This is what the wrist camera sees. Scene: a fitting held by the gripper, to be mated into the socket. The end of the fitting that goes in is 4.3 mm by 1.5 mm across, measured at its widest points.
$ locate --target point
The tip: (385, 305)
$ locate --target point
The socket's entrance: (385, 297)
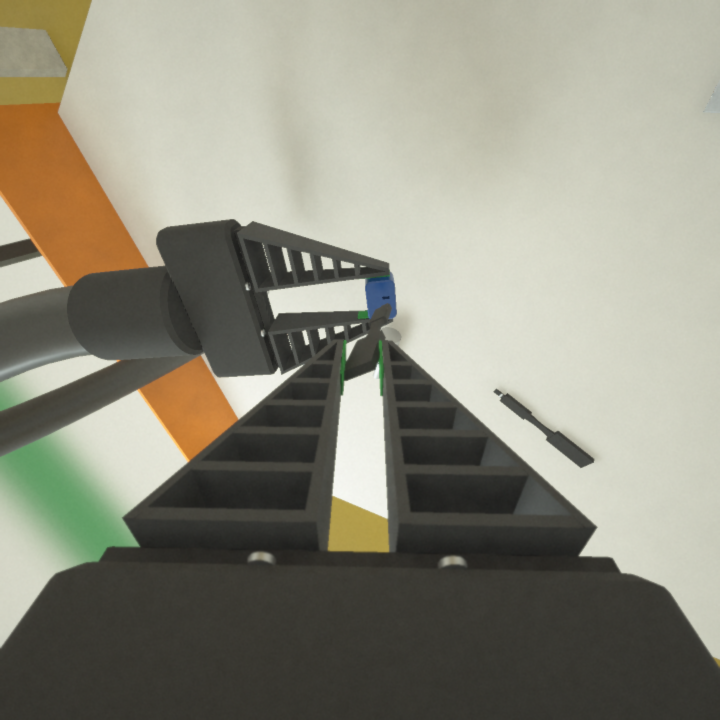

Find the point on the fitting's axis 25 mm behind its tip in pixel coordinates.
(379, 318)
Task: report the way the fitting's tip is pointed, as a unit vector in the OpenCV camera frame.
[0.18, -0.41, 0.89]
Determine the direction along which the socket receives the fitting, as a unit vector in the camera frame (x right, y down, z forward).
[0.02, -0.57, 0.82]
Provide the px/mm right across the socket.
1.6
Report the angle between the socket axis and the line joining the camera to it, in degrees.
25
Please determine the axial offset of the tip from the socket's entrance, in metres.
0.0122
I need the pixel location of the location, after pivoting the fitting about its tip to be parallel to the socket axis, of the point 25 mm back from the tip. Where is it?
(387, 326)
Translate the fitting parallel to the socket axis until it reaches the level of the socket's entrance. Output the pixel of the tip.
(384, 296)
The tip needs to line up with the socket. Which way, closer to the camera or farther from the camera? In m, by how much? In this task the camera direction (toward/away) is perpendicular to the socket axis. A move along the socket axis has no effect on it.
0.0008 m farther
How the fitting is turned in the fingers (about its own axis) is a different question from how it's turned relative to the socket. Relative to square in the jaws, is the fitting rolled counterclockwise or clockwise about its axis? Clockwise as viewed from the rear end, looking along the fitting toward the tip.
Counterclockwise
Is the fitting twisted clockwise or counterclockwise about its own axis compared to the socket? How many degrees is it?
Can't tell exactly from this view: somewhere between 10 degrees clockwise and 26 degrees counterclockwise. A closer look or another angle would help.
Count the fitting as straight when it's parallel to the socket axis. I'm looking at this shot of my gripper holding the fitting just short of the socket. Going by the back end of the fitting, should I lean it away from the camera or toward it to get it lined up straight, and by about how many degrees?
Away from the camera, 11°
